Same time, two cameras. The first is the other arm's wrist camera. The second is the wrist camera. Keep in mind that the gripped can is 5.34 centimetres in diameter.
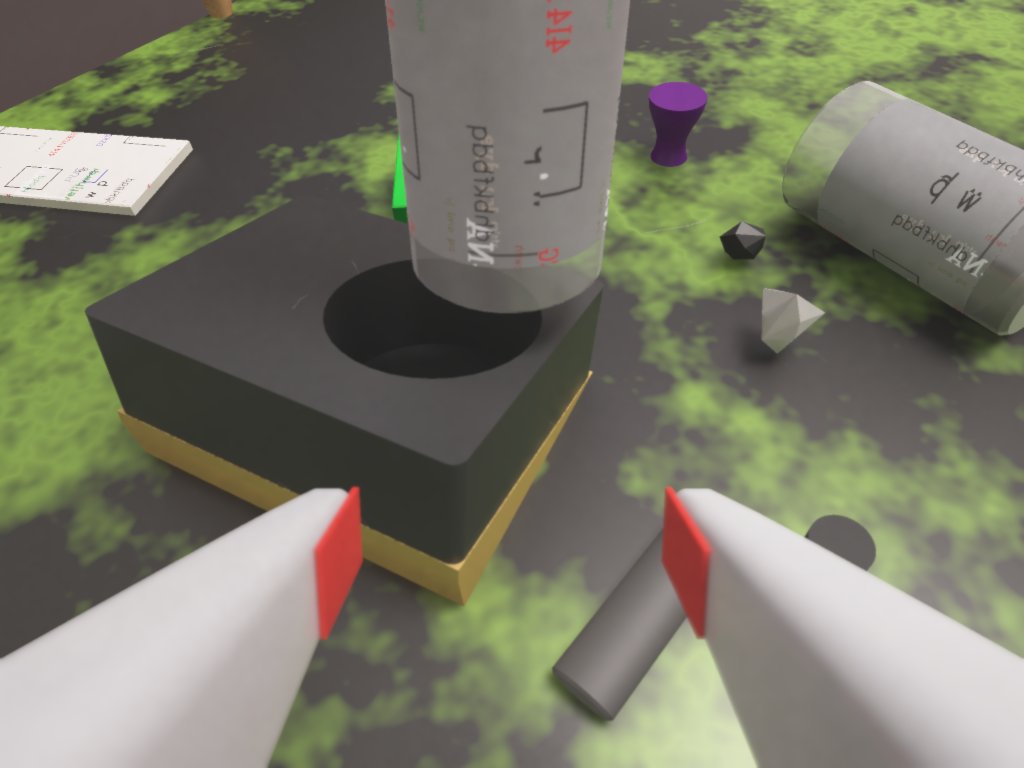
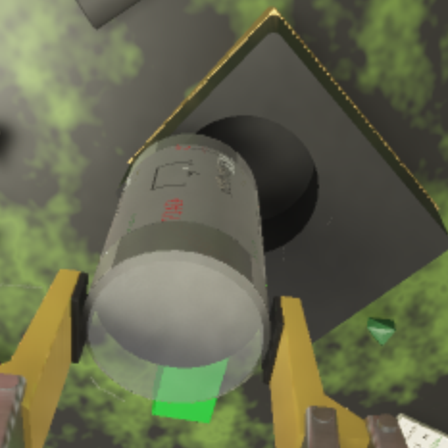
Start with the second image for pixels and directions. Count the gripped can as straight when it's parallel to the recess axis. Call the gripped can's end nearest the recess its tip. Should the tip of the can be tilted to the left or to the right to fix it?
The tip should be tilted to the right.

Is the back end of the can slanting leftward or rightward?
It slants rightward.

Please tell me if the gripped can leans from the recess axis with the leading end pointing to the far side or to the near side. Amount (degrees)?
far side, 2°

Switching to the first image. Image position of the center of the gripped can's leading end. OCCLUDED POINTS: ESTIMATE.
[507, 262]

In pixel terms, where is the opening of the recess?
[434, 311]

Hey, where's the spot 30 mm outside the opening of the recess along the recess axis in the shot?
[433, 215]

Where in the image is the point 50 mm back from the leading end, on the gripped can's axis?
[507, 78]

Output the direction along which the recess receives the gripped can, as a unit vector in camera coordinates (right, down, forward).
[-0.06, 0.78, 0.63]

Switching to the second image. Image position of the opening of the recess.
[244, 190]

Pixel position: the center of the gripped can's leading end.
[192, 197]

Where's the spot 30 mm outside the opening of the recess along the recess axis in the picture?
[241, 222]

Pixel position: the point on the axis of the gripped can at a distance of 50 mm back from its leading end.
[185, 257]

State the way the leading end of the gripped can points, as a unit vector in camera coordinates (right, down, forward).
[-0.02, -0.60, 0.80]

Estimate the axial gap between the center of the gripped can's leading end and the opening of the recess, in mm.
14.9 mm

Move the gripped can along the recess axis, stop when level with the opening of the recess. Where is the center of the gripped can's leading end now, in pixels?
[196, 182]

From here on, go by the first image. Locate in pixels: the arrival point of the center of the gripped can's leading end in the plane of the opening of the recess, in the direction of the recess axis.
[504, 307]

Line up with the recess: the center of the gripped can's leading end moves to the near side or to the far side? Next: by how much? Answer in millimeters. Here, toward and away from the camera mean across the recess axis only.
near side, 3.5 mm
